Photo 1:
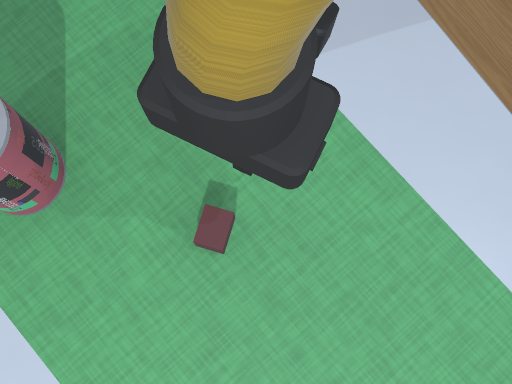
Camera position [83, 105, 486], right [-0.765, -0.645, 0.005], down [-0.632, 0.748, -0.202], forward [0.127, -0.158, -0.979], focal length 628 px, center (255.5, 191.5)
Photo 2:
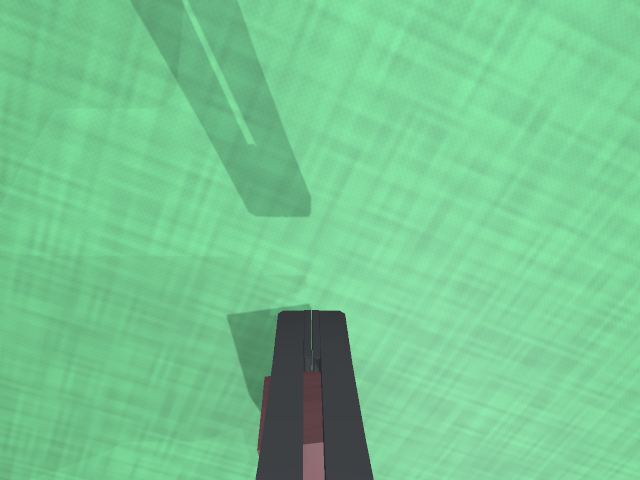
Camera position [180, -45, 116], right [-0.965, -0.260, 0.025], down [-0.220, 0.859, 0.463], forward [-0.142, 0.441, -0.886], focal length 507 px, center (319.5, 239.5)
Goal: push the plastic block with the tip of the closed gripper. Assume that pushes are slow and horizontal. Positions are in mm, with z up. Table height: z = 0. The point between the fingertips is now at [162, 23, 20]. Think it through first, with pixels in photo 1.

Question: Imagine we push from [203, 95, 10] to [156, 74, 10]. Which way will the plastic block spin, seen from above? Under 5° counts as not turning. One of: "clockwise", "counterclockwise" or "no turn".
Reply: Center of mass: [214, 229]
Path: [141, 208] to [205, 227]
The line of the push goes through the center of mass.
That leaves almost no lever to turn it.
Answer: no turn
